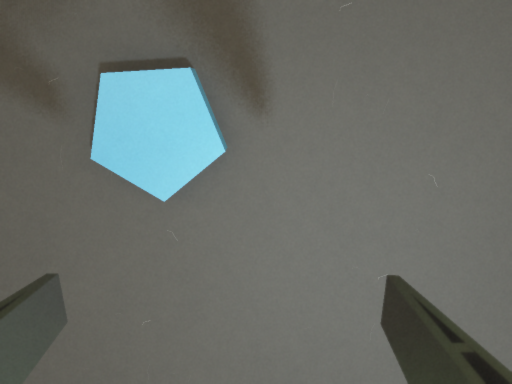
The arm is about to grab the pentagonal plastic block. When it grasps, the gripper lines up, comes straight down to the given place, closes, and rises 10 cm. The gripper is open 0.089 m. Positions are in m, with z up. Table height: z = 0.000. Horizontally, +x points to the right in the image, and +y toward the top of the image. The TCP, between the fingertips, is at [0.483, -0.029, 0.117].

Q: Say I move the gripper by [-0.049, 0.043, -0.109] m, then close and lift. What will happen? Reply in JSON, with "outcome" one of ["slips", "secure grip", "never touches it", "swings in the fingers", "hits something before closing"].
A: {"outcome": "secure grip"}

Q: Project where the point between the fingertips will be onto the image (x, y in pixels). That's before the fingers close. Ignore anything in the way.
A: [151, 112]

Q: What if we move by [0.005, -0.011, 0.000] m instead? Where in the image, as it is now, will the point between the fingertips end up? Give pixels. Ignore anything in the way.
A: [241, 333]

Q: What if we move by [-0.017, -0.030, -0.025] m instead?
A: [186, 327]
